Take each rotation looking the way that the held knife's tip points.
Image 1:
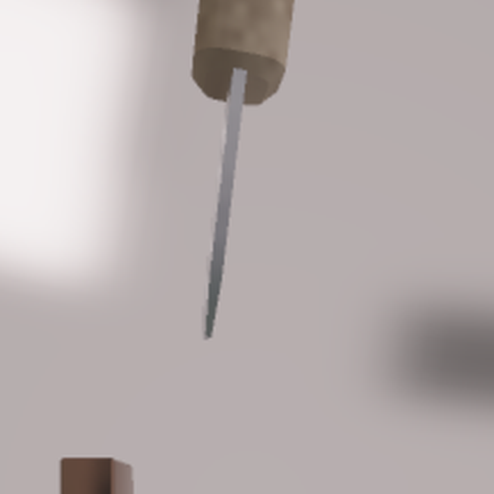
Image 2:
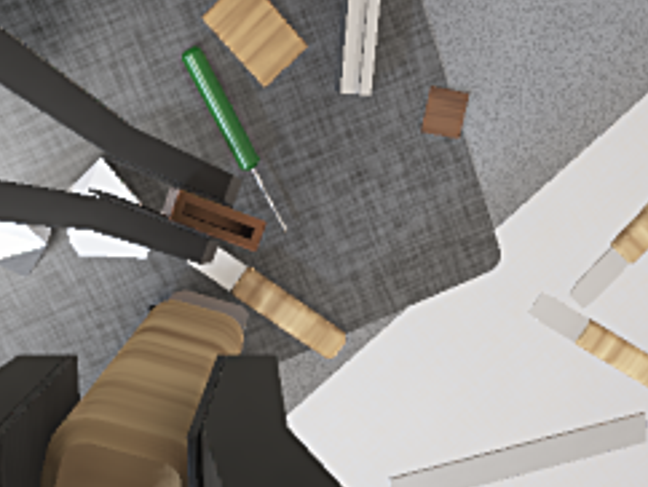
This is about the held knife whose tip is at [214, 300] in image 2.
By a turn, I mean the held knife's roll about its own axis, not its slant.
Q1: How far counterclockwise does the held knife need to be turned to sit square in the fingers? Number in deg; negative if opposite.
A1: 16.2

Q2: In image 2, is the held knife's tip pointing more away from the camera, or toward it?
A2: Away

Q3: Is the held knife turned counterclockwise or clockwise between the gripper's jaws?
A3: Clockwise
